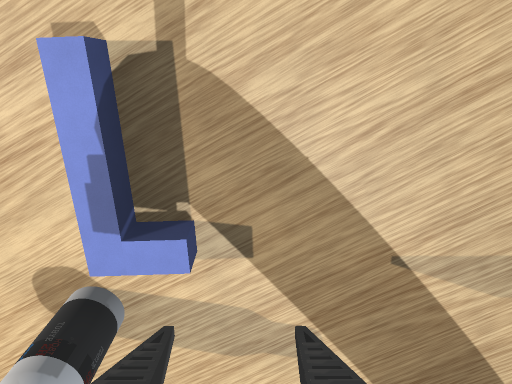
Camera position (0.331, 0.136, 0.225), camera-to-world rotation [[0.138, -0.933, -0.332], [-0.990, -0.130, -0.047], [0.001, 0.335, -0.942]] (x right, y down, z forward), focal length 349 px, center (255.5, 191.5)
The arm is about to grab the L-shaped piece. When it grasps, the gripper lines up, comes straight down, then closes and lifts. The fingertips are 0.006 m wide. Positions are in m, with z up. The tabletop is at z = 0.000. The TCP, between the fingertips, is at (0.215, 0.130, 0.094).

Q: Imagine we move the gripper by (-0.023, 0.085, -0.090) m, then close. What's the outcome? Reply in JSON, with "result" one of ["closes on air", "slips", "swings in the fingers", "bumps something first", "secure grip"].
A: {"result": "bumps something first"}

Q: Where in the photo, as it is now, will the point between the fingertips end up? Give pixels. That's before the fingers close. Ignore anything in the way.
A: (120, 254)

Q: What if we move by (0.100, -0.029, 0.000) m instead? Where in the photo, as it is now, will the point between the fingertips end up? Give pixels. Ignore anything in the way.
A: (343, 125)

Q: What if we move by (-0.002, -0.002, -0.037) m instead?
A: (241, 288)
